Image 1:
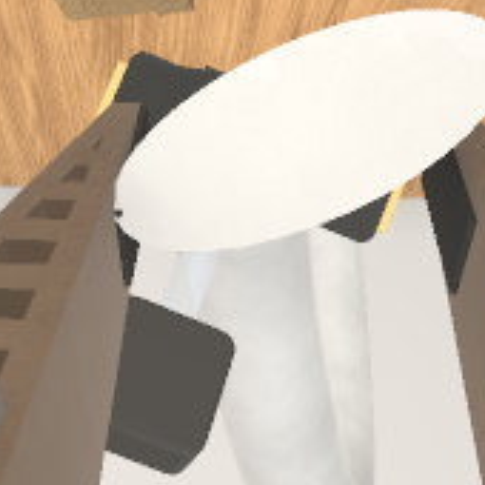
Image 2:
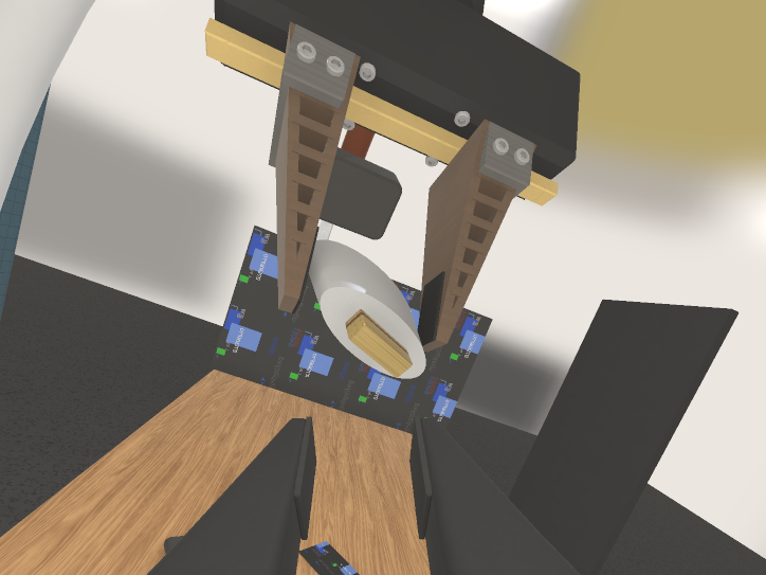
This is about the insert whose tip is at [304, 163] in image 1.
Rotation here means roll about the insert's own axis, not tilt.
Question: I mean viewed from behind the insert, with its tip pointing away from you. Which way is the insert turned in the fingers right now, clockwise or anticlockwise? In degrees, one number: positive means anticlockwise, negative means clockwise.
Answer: 26

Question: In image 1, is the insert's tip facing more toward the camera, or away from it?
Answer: Away
